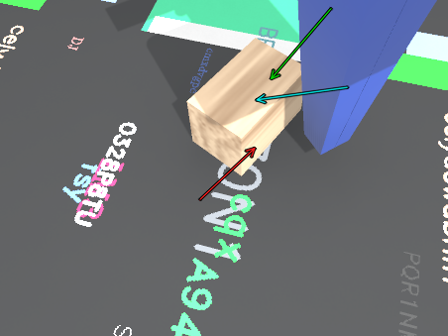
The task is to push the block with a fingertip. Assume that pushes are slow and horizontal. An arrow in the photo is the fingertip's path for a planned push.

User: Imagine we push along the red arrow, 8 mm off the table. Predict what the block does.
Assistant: It slides, and turns counterclockwise by about 20° (seen from above).
